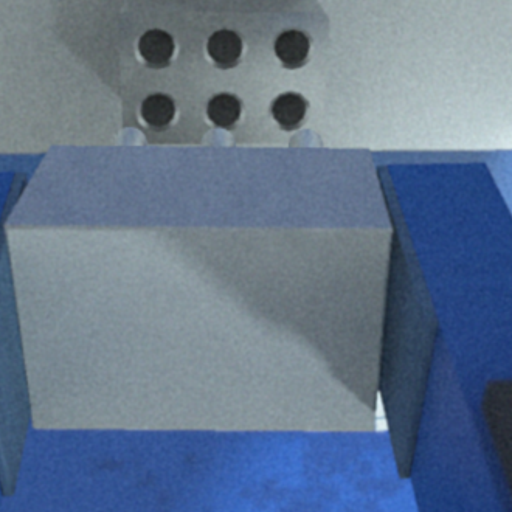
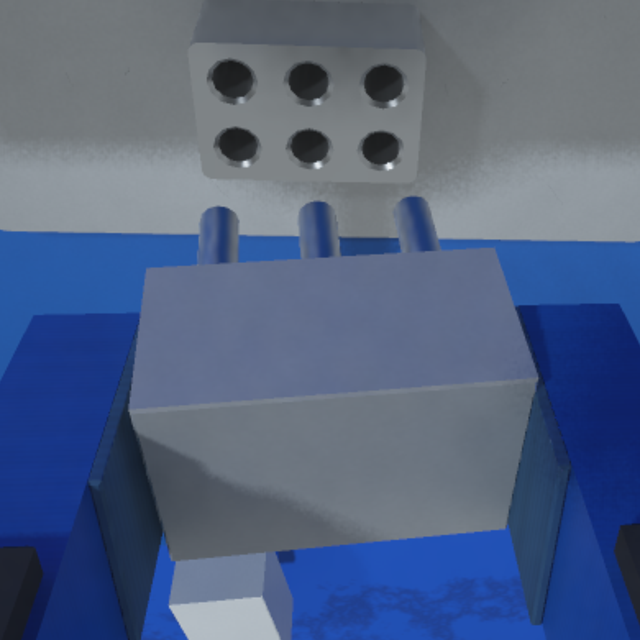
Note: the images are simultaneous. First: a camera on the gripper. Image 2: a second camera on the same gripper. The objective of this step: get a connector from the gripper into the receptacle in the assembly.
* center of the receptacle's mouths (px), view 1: [224, 80]
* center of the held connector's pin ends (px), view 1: [218, 183]
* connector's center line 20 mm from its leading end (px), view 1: [210, 257]
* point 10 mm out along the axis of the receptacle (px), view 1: [227, 100]
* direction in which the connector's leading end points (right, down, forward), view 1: [0.00, -0.42, 0.91]
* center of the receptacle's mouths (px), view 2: [309, 117]
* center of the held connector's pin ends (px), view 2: [318, 253]
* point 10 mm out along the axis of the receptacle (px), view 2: [306, 150]
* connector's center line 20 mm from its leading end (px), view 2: [329, 365]
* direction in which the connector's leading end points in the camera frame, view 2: [-0.13, -0.68, 0.72]
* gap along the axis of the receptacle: 37.7 mm
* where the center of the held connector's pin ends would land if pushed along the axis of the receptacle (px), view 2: [324, 107]
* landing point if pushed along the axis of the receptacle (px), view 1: [210, 90]
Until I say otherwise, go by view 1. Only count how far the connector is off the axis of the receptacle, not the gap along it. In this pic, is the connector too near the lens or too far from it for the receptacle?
Too far
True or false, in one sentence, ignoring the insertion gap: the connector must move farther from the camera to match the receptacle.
False, it must not move farther from the camera.
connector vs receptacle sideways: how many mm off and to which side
2.7 mm, left
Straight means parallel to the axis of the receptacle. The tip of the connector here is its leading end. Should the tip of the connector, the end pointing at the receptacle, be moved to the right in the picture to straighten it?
No
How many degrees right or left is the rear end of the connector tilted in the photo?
5° left.
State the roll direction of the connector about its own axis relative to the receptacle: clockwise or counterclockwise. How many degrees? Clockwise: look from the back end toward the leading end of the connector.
1° counterclockwise
